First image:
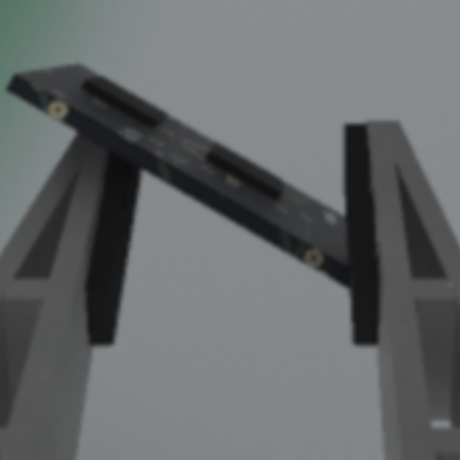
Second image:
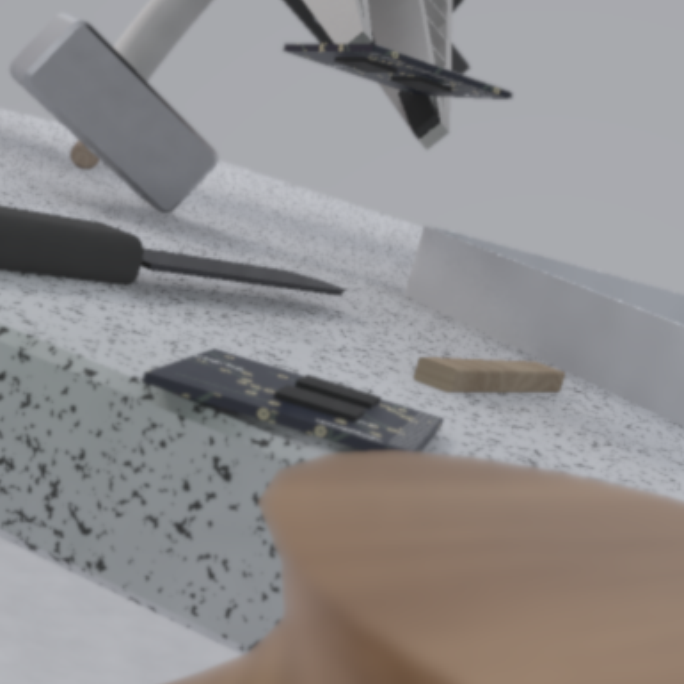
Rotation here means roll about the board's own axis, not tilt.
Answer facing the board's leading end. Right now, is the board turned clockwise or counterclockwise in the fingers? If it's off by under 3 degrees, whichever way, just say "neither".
Counterclockwise
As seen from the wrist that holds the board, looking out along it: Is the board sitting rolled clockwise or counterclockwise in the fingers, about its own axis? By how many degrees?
29.1 degrees clockwise
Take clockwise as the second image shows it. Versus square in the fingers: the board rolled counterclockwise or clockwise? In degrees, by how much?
29.1 degrees counterclockwise
